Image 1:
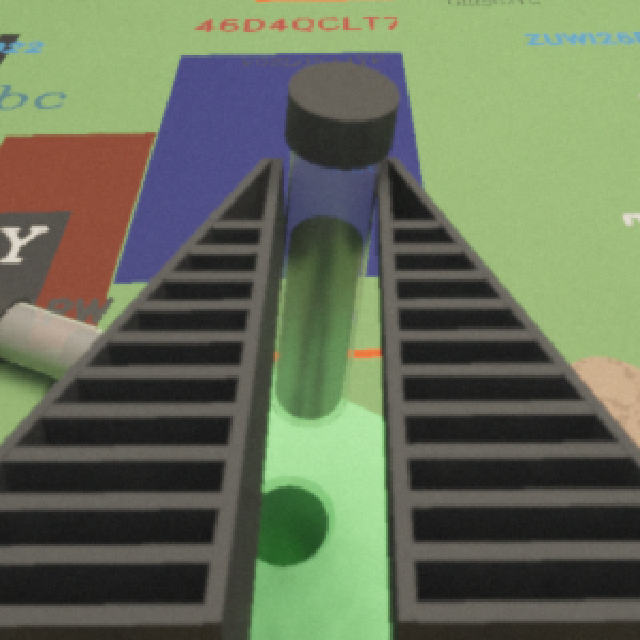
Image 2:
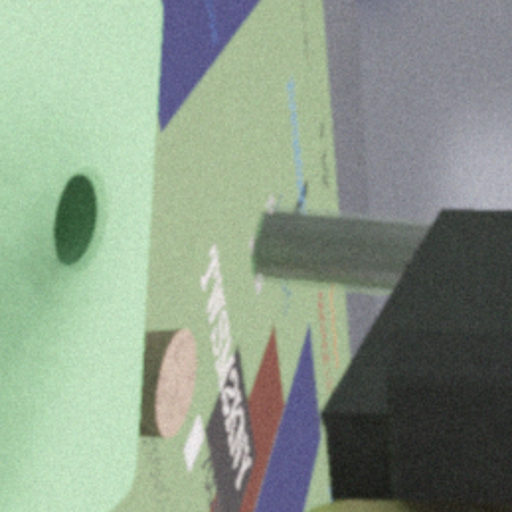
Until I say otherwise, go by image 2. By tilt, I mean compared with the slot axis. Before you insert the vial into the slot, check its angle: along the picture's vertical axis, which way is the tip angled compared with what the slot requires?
Up
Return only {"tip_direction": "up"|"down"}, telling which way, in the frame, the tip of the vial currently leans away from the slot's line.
{"tip_direction": "up"}
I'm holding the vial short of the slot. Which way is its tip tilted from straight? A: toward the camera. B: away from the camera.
A
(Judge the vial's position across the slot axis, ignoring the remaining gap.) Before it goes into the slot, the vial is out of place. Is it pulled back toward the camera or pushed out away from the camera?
Pushed out
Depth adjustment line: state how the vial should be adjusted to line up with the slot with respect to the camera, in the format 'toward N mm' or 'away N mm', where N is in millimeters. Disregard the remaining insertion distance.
toward 3.0 mm
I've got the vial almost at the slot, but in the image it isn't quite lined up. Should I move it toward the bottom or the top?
top
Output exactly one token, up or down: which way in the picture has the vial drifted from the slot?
down
